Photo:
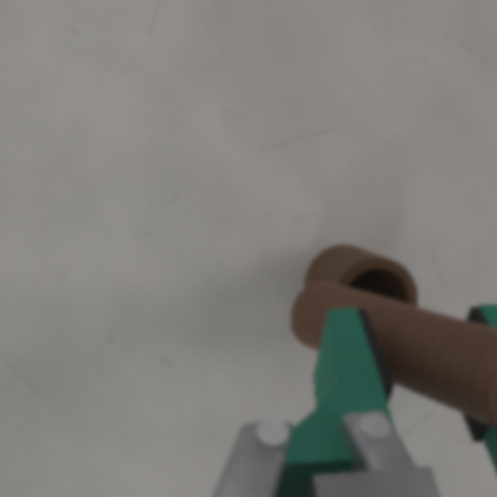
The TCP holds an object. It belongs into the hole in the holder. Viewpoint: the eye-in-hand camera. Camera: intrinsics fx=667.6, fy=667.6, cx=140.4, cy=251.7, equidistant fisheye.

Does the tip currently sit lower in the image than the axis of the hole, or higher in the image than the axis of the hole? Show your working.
Tip at (318, 314), hole at (376, 303)
Gap along the axis ≈ 4.9 mm
Pushed straight in, it lands at (312, 309)
Its miss has a component of 5.0 px toward the bottom of the picture
Scale that way ≈ 4.34 px/mm
Offset = 5.0 / 4.34 = 1.2 mm
Answer: lower

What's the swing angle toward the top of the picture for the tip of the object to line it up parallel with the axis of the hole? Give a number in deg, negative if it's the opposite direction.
-1

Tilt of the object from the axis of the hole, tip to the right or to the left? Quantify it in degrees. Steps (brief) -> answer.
Tip at (318, 314)
30 mm back along its center line: (413, 347)
If it were straight, that would be at (361, 350)
The difference has a component of 56.2 px to the right
At about 5.16 px/mm, that's 56.2 / 5.16 = 10.9 mm
Its back end leans asin(10.9 / 30) = 21° that way, so its tip points to the left
Answer: left, 21 degrees

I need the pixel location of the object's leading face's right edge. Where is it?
(344, 311)

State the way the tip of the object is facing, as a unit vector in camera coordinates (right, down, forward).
[-0.36, -0.13, 0.92]

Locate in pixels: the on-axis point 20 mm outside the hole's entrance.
(408, 323)

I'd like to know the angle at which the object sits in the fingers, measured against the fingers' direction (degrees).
35 degrees
